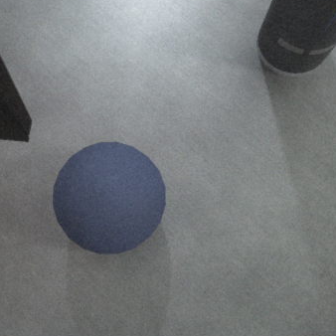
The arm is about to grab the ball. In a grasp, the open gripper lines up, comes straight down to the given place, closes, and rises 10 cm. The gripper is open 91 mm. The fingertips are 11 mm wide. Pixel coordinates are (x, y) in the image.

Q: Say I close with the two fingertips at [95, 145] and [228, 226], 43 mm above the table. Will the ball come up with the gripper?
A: No
